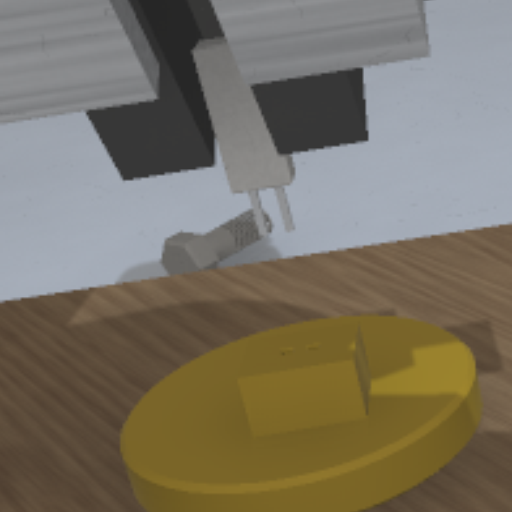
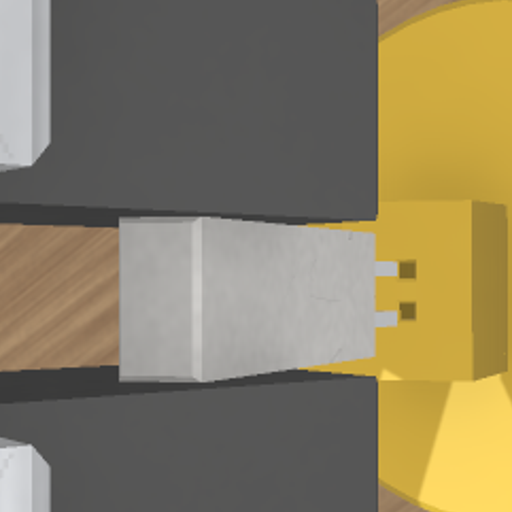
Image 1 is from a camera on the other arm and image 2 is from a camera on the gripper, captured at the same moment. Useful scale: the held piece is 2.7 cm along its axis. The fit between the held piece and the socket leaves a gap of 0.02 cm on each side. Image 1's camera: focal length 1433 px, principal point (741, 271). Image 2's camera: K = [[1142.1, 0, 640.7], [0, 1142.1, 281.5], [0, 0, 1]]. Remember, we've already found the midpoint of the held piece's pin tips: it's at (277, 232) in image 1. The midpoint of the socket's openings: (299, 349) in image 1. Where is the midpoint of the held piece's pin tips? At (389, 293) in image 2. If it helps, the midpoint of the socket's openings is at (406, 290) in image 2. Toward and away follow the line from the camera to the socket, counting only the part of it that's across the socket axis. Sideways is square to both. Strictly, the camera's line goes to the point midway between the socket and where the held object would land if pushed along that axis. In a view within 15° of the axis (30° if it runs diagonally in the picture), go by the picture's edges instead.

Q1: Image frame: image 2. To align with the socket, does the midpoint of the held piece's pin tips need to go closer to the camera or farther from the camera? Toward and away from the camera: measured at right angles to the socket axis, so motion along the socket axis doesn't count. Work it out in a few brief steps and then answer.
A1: Image 2: leading end at (389, 293), socket at (406, 290)
Image 1: leading end at (277, 232), socket at (299, 349)
Let g be the gap along the axis, d the offset away from image 2's camera, and s the offset downward in image 2
s ≈ 0.1 mm
In image 2 it looks 1.2 mm out along the axis: 0.41 g + 0.91 d = 1.2
In image 1 it looks 16.3 mm out along the axis: 0.91 g - 0.41 d - 0.05 s = 16.3
Solving: g = 15.4 mm, d = -5.6 mm
Answer: farther
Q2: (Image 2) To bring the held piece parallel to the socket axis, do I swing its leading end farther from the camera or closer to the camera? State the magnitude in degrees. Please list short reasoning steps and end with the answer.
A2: If it were straight, the held piece would be seen about 25° from end-on
It's seen about 24° from end-on
Its rear end leans 25 - 24 = 1° closer to the camera, so its leading end points farther from the camera
Answer: closer, 1°
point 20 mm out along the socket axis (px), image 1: (266, 215)
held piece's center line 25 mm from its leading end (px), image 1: (230, 56)
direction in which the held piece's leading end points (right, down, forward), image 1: [0.11, 0.91, 0.40]
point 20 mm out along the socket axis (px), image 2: (285, 299)
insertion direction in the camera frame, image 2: [0.22, -0.02, 0.98]
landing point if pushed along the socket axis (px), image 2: (467, 288)
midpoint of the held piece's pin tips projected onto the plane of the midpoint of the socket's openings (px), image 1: (301, 331)
